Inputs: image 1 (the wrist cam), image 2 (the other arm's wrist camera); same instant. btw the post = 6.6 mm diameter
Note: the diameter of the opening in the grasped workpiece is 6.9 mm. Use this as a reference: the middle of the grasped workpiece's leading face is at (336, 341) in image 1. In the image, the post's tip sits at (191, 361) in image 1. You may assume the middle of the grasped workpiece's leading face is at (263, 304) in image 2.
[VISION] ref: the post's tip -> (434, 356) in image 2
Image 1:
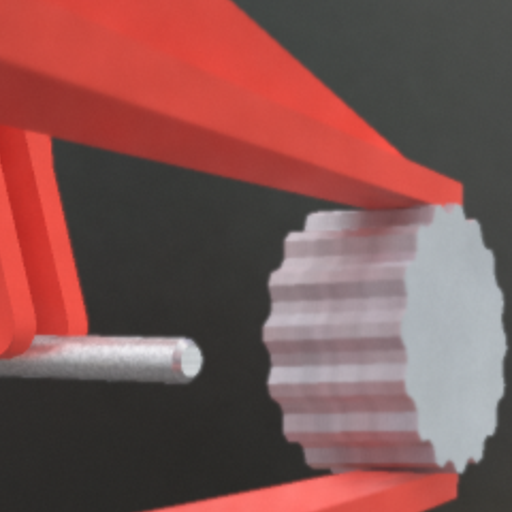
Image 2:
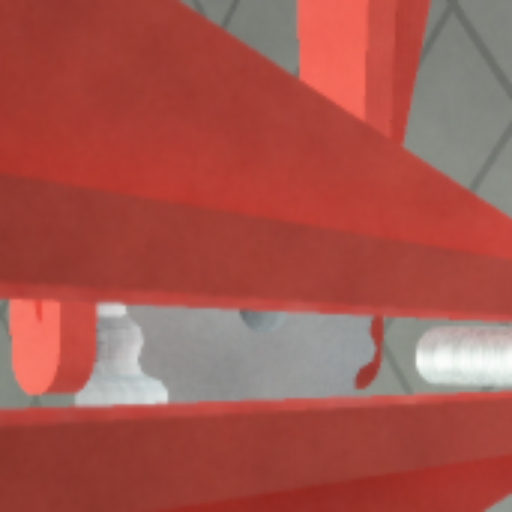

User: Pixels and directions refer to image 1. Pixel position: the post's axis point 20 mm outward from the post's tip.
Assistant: (311, 364)

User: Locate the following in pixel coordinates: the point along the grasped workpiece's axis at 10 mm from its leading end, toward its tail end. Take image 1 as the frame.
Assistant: (404, 339)

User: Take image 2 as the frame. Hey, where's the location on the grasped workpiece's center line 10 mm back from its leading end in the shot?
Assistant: (211, 307)

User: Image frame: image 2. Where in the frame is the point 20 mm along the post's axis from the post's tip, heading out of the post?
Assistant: (324, 355)

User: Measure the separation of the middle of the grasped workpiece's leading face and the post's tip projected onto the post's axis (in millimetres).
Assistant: 27 mm

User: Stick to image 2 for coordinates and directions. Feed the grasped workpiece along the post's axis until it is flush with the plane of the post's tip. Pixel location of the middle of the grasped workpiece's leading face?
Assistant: (410, 300)

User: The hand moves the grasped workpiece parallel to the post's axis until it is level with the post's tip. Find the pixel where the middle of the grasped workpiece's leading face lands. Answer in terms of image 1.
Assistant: (164, 337)

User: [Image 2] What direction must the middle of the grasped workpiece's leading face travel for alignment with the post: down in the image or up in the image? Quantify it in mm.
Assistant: Down, 6 mm

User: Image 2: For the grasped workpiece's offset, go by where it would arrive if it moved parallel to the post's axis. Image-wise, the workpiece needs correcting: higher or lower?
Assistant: Lower

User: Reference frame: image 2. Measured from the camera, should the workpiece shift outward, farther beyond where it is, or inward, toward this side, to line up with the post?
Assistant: Outward

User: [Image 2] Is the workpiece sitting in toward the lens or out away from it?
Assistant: in

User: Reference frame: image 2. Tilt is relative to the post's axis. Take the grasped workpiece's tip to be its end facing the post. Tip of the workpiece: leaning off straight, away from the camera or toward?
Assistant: Away

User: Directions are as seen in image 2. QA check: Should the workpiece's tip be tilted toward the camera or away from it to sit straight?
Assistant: The tip should be tilted 3° toward the camera.

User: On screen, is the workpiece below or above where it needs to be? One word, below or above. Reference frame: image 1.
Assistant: above

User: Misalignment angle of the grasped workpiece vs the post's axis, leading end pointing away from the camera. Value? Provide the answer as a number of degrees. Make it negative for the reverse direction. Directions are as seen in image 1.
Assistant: -1

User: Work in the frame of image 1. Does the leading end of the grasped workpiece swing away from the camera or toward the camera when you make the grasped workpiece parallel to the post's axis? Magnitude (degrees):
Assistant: Away, 1°
